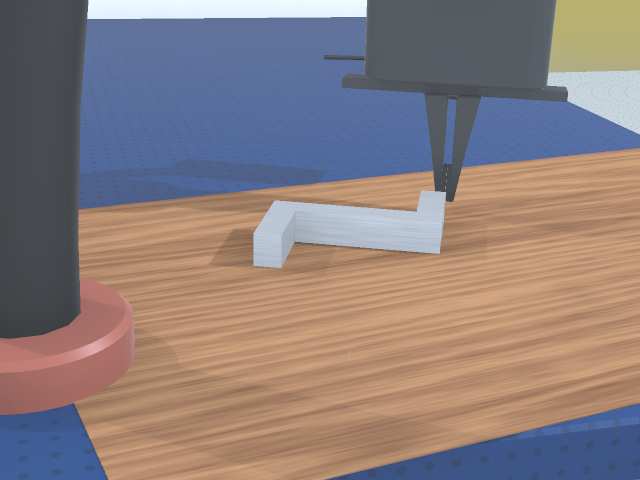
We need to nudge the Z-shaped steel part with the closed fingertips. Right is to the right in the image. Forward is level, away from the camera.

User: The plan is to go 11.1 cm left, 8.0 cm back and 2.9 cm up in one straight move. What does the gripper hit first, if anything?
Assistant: The Z-shaped steel part
